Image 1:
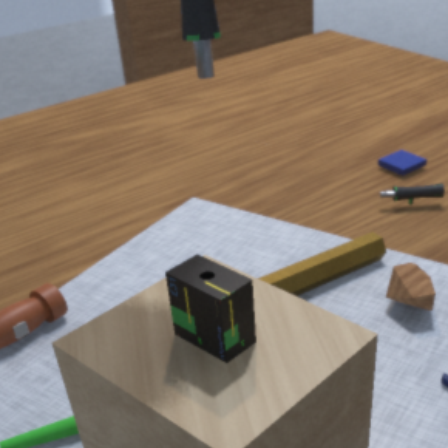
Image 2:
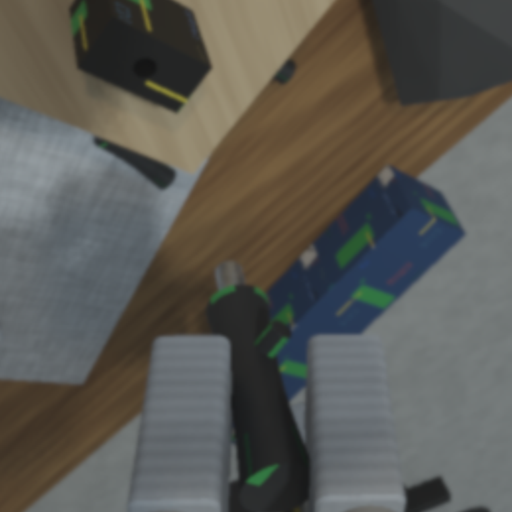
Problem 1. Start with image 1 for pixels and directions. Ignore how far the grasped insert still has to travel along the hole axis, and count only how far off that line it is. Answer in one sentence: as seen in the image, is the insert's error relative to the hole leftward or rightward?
Its error is rightward.
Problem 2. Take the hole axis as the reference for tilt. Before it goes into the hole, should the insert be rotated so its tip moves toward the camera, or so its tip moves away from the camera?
It should be rotated so its tip moves away from the camera.
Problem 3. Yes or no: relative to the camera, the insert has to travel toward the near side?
No
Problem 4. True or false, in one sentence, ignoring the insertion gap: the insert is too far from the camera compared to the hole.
False, it is not too far from the camera.
